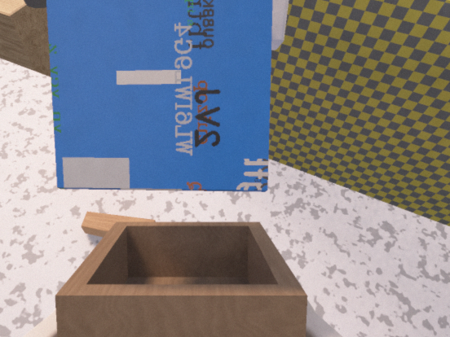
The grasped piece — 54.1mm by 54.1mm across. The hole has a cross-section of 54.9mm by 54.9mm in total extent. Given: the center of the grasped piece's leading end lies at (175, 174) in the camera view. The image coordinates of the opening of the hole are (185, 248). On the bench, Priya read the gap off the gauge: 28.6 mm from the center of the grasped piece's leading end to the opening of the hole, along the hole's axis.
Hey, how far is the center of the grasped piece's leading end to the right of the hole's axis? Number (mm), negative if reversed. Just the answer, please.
-3
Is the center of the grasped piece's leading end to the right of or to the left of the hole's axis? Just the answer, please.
Left
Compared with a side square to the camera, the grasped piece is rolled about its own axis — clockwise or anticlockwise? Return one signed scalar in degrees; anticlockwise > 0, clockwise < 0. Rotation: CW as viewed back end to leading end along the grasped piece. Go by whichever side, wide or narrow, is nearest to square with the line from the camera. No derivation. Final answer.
-8
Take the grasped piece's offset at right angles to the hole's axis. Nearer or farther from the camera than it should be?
nearer
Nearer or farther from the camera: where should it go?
farther
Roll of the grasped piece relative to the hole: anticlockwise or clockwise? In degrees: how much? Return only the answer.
Clockwise, 5°
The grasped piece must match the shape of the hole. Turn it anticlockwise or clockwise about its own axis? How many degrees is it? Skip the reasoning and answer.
Anticlockwise, 5°
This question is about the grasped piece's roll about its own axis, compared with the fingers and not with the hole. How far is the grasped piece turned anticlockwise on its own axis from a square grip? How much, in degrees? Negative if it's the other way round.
-5
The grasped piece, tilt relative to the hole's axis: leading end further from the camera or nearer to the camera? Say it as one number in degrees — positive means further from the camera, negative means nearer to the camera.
0
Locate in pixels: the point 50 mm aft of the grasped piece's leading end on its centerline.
(173, 18)
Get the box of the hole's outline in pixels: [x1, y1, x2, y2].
[86, 225, 278, 284]
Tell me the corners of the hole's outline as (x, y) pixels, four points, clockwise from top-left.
(126, 225), (248, 225), (278, 284), (86, 284)
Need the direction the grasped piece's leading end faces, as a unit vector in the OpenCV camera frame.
[0.00, 0.99, 0.13]
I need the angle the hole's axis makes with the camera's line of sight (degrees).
69°
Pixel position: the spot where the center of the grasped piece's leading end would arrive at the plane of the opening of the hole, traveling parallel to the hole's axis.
(175, 256)
